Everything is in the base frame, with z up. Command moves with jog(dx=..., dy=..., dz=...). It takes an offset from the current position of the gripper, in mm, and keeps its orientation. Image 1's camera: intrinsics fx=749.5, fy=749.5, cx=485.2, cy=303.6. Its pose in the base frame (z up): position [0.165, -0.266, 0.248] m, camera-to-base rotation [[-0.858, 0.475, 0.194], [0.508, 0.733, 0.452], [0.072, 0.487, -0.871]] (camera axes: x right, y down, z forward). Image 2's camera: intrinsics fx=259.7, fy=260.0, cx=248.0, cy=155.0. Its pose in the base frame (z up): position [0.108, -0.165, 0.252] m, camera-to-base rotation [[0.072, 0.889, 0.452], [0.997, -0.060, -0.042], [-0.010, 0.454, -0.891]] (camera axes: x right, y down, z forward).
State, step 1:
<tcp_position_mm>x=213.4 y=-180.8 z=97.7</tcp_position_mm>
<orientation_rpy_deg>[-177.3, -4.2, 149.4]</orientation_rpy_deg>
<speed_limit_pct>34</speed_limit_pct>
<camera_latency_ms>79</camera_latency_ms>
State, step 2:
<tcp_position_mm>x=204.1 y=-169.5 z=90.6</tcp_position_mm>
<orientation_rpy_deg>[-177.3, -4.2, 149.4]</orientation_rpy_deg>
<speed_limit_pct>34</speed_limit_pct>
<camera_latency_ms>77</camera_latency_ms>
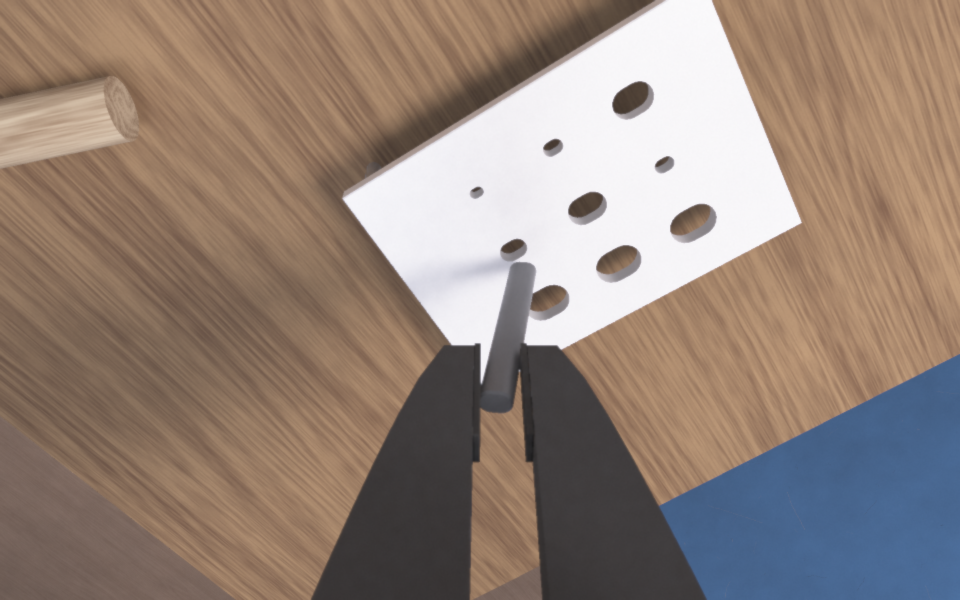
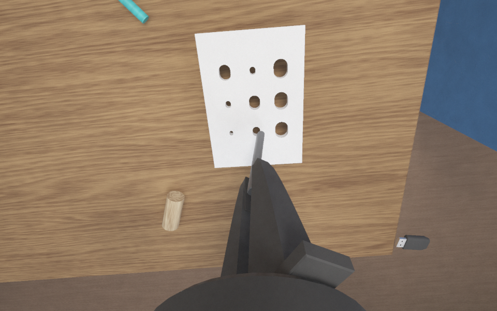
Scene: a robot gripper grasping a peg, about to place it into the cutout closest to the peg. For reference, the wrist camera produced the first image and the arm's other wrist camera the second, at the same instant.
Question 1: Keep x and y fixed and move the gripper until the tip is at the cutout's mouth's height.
jog(dx=0.0, dy=0.0, dz=-8.4)
